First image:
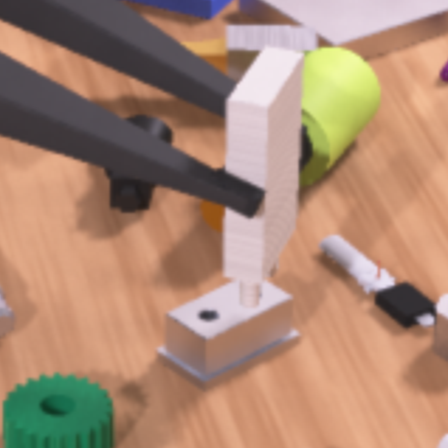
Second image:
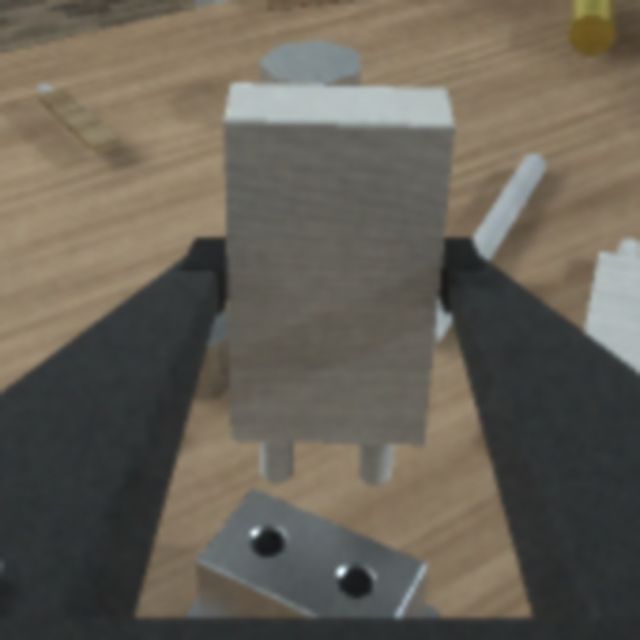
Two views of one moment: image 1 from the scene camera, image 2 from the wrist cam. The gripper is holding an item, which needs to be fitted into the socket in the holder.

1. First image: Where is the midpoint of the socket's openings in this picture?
[229, 304]
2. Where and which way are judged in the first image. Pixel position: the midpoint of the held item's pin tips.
[258, 287]
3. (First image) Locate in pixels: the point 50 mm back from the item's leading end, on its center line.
[263, 149]
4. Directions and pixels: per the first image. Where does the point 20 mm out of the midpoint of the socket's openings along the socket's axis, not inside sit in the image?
[231, 251]
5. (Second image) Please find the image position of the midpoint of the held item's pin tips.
[325, 474]
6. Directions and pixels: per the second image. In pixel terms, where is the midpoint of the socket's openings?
[311, 560]
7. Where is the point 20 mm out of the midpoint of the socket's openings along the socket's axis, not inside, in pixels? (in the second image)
[309, 479]
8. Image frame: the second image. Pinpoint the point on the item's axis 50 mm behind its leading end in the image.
[334, 245]
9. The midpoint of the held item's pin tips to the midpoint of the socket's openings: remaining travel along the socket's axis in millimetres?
10.4 mm
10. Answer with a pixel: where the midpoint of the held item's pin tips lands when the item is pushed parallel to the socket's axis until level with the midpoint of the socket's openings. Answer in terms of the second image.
[326, 514]
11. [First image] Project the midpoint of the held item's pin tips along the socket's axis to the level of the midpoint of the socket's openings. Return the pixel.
[257, 315]
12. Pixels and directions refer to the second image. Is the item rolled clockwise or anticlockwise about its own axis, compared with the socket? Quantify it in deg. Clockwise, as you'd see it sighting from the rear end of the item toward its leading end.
Anticlockwise, 28.2°
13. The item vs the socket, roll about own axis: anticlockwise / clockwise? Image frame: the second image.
Anticlockwise
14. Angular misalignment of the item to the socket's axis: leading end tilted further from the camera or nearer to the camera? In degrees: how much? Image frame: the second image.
Nearer, 0.2°
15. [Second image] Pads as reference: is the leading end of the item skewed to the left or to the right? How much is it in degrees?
Left, 1.7°
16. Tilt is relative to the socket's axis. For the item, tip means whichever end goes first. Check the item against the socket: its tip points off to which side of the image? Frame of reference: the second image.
Left
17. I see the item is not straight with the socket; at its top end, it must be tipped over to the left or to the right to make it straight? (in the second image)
It must be tipped to the left.
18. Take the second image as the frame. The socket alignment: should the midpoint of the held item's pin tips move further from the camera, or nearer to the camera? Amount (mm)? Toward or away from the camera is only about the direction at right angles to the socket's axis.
Nearer, 10.0 mm
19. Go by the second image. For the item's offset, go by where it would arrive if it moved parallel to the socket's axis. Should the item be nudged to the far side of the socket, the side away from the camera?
No
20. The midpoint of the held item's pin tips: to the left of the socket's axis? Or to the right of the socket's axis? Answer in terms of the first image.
Right
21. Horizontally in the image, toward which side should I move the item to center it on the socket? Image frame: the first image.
The left.
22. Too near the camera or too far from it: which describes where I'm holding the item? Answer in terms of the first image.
Too near the camera.
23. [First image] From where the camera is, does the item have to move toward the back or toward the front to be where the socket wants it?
back
